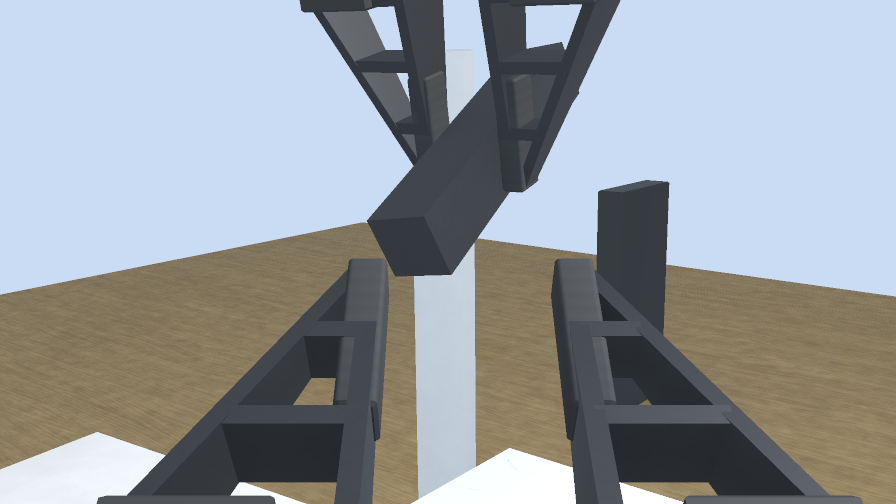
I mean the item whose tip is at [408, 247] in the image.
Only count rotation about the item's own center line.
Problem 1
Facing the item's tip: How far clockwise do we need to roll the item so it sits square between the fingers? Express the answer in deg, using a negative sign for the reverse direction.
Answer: +9
